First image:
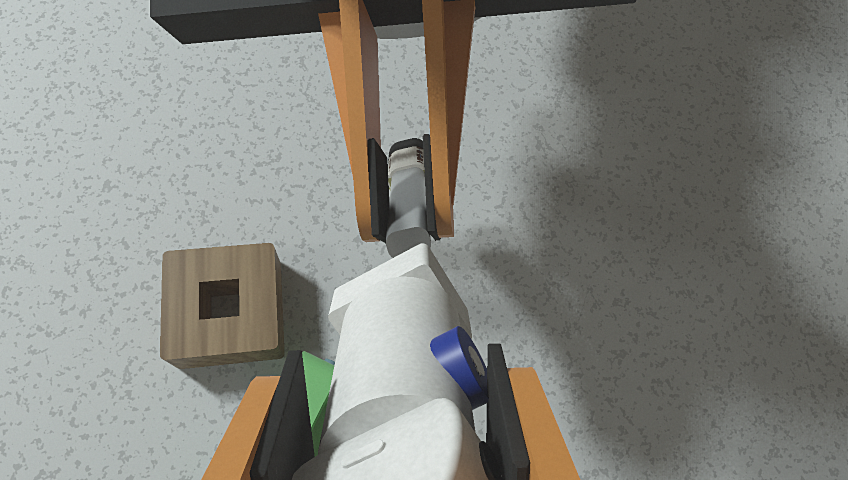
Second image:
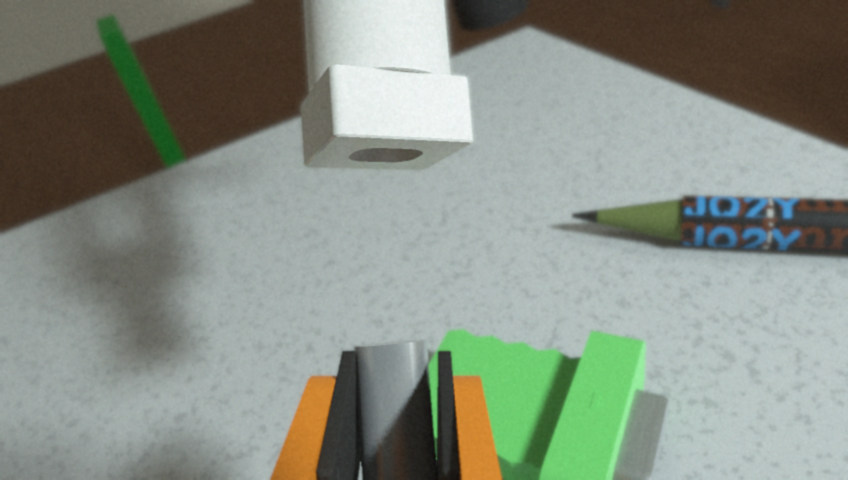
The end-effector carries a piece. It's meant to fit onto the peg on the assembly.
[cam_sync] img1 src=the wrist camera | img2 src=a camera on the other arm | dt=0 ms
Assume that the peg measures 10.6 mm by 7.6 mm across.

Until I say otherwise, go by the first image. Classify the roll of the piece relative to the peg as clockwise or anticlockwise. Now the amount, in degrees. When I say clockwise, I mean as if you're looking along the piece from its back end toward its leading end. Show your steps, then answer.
Across its leading end, its midline runs from (356, 324) to (448, 277)
Matched to the peg, that would run from (350, 312) to (453, 290)
So it's rolled about 16° anticlockwise
So: 16° anticlockwise

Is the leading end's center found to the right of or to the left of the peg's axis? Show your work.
Leading end at (401, 301), peg at (408, 243)
Gap along the axis ≈ 27.8 mm
Pushed straight on, it lands at (402, 245)
Its miss has a component of 5.5 px to the left
Scale that way ≈ 4.19 px/mm
Offset = 5.5 / 4.19 = 1.3 mm
So: Left

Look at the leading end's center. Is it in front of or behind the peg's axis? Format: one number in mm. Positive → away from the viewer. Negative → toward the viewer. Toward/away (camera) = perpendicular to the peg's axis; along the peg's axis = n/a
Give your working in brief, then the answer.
The first image: leading end at (401, 301), peg at (408, 243)
The second image: leading end at (385, 155), peg at (390, 343)
Let g be the gap along the axis, d the offset away from the first image's camera, and s the offset to the right in the first image
s ≈ -1.3 mm
In the first image it looks 11.4 mm out along the axis: 0.4 g + 0.92 d + 0.01 s = 11.4
In the second image it looks 27.8 mm out along the axis: 1.0 g + 0.05 d + 0.01 s = 27.8
Solving: g = 27.8 mm, d = 0.3 mm
So: 0.3

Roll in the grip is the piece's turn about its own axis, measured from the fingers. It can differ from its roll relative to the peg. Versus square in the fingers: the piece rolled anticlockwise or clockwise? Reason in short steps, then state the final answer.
Across its leading end, its midline runs from (356, 324) to (448, 277)
Square in the fingers, that would run from (348, 303) to (454, 299)
So it's rolled about 28° anticlockwise
So: Anticlockwise
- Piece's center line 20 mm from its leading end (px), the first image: (400, 358)
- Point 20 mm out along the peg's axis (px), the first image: (408, 281)
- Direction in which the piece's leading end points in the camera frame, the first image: [-0.02, -0.39, 0.92]
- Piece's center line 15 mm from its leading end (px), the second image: (378, 59)
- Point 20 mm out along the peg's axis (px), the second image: (380, 207)
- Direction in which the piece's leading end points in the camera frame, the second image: [0.08, 0.99, -0.11]
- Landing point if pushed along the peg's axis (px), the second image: (399, 342)
